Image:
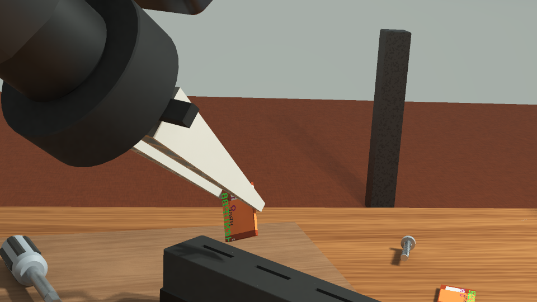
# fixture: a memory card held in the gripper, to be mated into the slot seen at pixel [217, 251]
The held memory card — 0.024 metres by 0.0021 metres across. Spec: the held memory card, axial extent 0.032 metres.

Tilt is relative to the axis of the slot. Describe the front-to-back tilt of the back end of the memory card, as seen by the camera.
Leaning away from the camera

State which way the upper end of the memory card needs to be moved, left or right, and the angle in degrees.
Right, 7 degrees

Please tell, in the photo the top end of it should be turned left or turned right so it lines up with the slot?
right

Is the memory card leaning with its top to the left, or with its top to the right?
Top to the left

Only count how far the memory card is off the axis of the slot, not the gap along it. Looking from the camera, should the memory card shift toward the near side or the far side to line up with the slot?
Far side

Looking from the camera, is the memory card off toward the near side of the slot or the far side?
Near side

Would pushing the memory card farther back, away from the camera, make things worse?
No

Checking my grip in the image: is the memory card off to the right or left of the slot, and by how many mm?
Right, 14.2 mm

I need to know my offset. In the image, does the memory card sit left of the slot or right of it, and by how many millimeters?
Right of it, 14.2 mm
